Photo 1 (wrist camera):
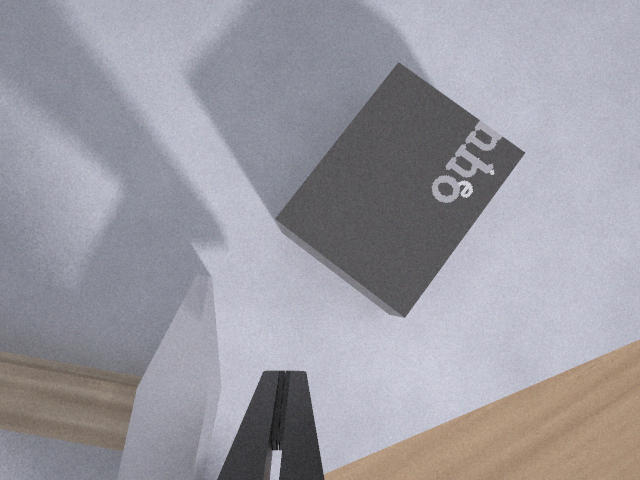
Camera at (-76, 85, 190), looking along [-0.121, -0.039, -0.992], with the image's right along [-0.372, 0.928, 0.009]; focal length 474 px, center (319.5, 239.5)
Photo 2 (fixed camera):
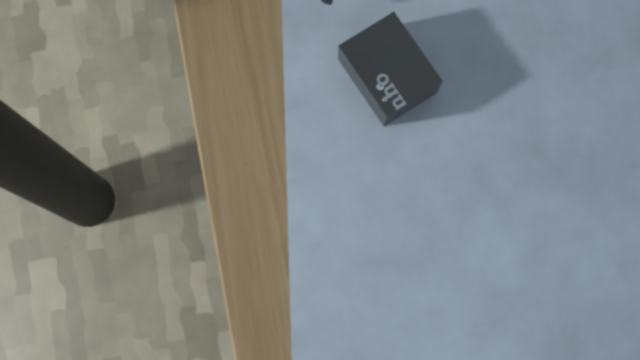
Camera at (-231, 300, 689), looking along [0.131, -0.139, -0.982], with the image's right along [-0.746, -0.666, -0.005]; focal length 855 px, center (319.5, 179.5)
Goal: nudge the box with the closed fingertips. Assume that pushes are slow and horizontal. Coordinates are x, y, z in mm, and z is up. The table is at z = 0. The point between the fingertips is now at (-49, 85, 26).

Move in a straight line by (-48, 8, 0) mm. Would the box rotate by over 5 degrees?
No.

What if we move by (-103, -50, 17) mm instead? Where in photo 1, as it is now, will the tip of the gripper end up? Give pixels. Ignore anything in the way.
(260, 27)

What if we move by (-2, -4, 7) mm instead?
(274, 368)

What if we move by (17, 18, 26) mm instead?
(316, 472)

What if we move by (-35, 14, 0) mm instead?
(361, 292)

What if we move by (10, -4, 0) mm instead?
(262, 398)

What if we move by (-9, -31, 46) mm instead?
(170, 321)

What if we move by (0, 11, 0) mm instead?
(315, 388)
